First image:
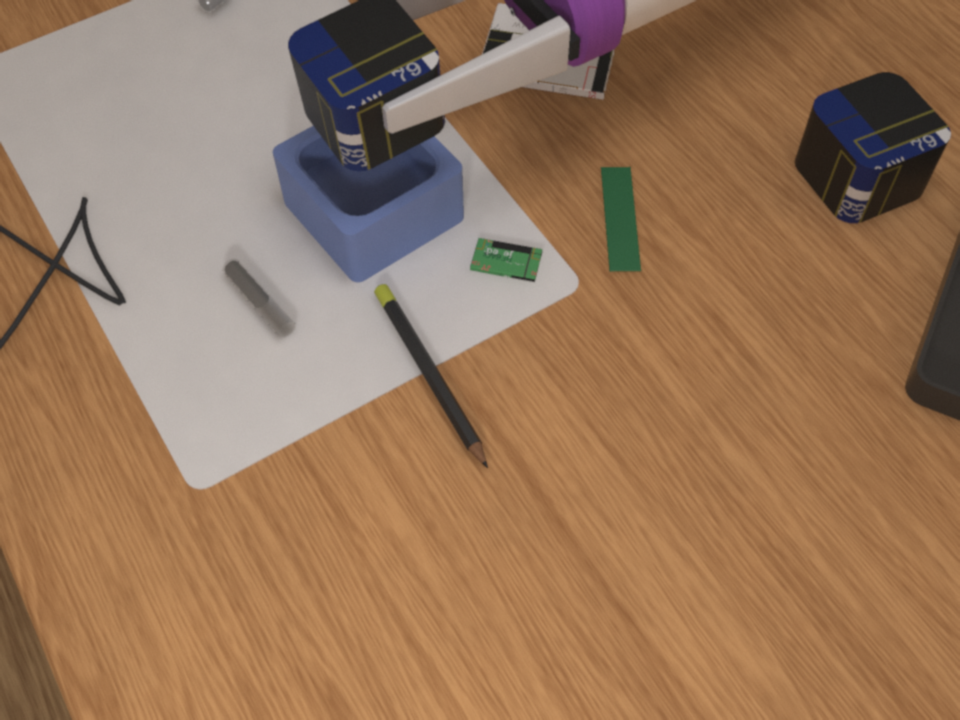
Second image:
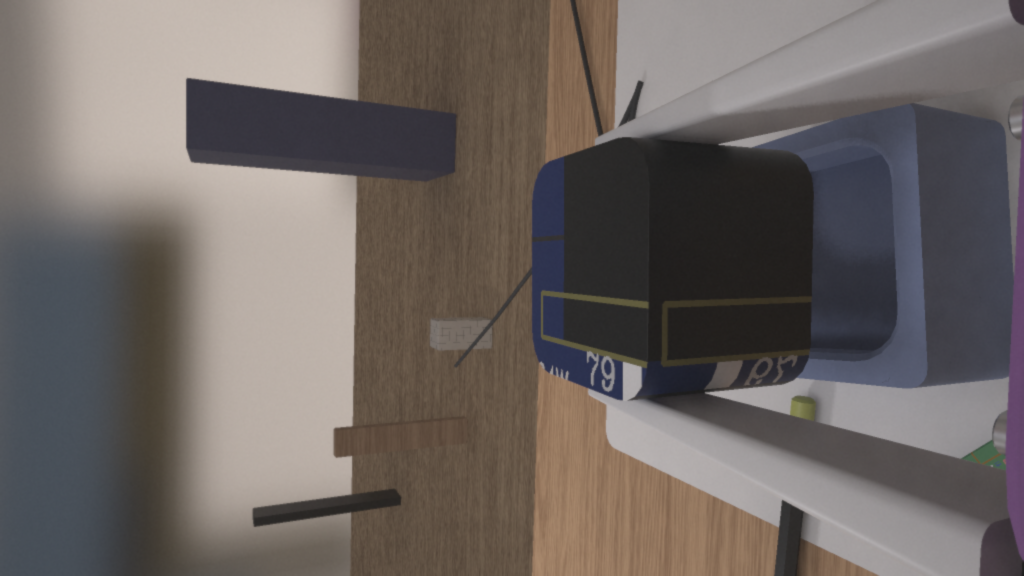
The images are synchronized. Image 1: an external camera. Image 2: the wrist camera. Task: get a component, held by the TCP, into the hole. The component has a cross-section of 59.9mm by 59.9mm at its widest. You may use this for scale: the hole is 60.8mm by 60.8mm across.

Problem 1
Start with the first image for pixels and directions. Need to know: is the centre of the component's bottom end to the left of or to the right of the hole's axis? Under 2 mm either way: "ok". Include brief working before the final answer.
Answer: Leading end at (374, 114), hole at (366, 159)
Gap along the axis ≈ 34.9 mm
Pushed straight in, it lands at (380, 160)
Its miss has a component of 12.9 px right
Scale that way ≈ 1.85 px/mm
Offset = 12.9 / 1.85 = 7.0 mm
Answer: right
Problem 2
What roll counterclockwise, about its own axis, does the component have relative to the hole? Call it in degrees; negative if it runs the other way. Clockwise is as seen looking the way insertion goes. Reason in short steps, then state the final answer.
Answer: Across its leading end, its midline runs from (323, 140) to (424, 89)
Matched to the hole, that would run from (326, 143) to (421, 86)
So it's rolled about 5° clockwise
Answer: -5
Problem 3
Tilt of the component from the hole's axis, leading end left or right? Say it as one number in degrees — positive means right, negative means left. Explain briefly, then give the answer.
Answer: Leading end at (374, 114)
30 mm back along its center line: (367, 74)
If it were straight, that would be at (369, 71)
The difference has a component of 2.3 px left
At about 2.03 px/mm, that's 2.3 / 2.03 = 1.1 mm
Its back end leans asin(1.1 / 30) = 2° that way, so its leading end points right
Answer: 2
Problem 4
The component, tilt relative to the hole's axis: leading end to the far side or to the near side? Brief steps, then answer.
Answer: Leading end at (374, 114)
30 mm back along its center line: (367, 74)
If it were straight, that would be at (369, 71)
The difference has a component of 2.0 px to the near side
At about 1.45 px/mm, that's 2.0 / 1.45 = 1.4 mm
Its back end leans asin(1.4 / 30) = 3° that way, so its leading end points to the far side
Answer: far side
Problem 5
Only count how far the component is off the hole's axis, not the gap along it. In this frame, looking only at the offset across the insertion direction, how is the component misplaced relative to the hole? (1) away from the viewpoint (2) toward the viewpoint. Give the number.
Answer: 2
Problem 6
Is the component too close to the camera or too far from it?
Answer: Too close
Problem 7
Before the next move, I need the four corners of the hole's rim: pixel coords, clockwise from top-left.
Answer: (289, 151), (380, 101), (445, 166), (351, 220)
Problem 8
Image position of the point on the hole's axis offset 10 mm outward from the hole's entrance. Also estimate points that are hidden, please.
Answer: (365, 146)
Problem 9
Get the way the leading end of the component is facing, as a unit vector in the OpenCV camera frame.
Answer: [0.04, 0.48, 0.88]
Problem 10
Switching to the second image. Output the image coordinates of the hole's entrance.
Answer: (795, 255)
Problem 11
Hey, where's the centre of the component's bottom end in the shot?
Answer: (725, 267)
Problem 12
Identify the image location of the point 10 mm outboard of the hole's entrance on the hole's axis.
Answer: (772, 254)
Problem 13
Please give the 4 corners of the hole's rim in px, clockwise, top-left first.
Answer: (721, 180), (884, 134), (895, 356), (727, 347)
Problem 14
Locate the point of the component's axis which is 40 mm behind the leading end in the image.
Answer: (602, 268)
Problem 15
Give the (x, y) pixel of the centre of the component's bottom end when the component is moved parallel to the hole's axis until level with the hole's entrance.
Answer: (810, 269)
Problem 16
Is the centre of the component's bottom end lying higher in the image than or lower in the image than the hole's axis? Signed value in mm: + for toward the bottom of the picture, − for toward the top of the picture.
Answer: 4.3
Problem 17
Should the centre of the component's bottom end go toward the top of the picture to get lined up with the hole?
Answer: yes
